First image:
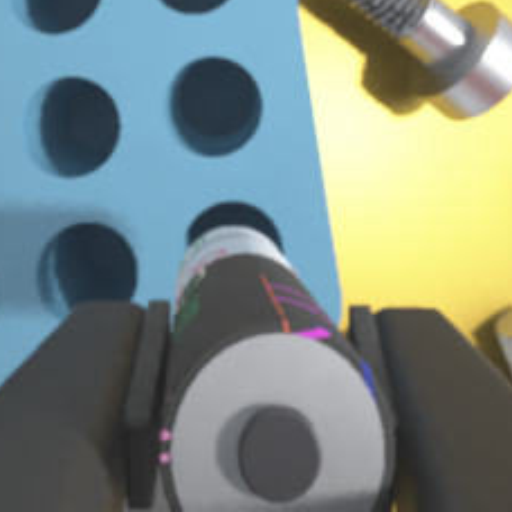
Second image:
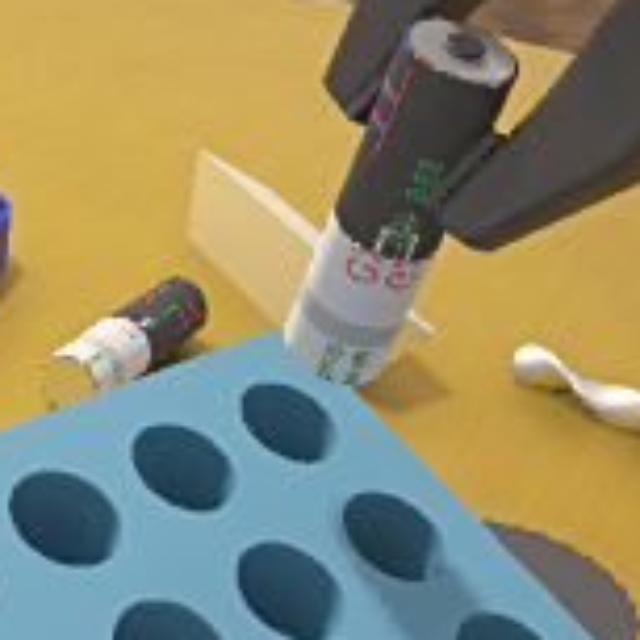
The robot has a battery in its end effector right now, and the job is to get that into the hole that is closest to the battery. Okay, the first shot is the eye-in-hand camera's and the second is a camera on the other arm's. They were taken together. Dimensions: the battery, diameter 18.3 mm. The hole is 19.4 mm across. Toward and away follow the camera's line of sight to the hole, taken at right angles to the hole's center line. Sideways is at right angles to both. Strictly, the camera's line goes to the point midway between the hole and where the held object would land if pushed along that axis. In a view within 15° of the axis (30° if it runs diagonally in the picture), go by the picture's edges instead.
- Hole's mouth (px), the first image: (232,253)
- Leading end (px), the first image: (232,284)
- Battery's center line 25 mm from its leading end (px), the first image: (242,322)
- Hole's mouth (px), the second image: (288,421)
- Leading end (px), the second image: (333,348)
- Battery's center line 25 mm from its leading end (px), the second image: (378,243)
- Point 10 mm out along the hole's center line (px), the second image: (310,385)
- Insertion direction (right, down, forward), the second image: [-0.30, 0.76, 0.57]
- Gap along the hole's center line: 19.7 mm
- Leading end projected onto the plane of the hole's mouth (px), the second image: (289,421)
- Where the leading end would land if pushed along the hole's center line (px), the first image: (232,253)

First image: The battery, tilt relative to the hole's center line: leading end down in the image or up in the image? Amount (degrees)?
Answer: 6° down

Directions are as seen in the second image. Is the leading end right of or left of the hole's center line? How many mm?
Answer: 0.0 mm
